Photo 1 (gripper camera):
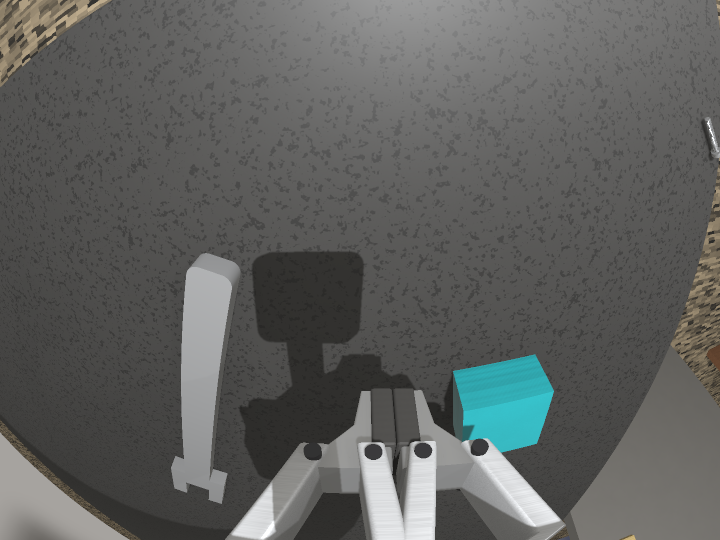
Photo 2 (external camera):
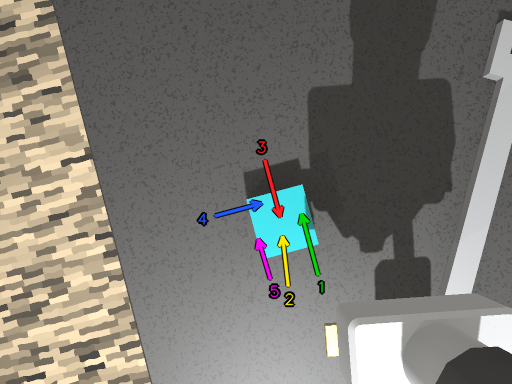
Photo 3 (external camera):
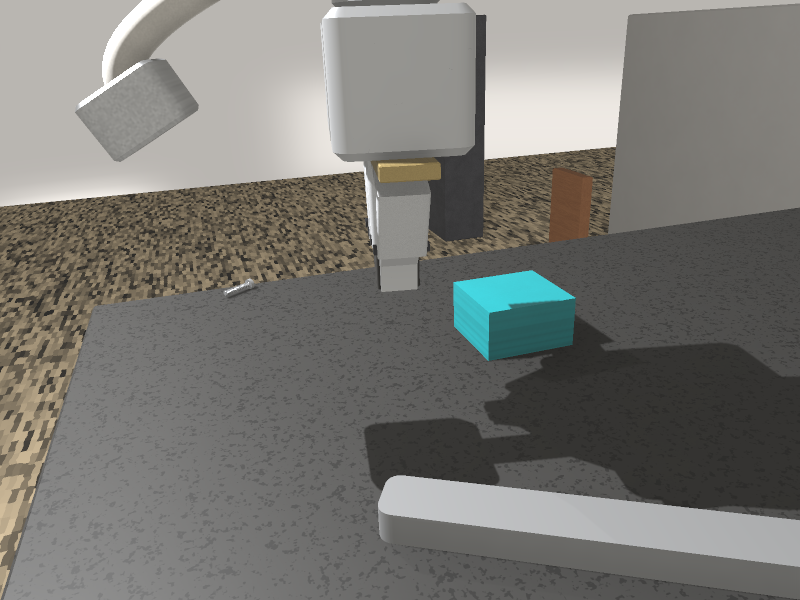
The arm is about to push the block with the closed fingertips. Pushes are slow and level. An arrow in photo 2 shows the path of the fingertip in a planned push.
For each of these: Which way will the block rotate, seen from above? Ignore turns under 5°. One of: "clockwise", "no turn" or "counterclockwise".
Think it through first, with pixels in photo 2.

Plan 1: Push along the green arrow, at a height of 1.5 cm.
Center of mass: (281, 221)
Path: (317, 274) to (301, 215)
Looking along the push, its line passes 1.9 cm right of the center of mass.
Pushing on the right turns it counterclockwise.
Answer: counterclockwise
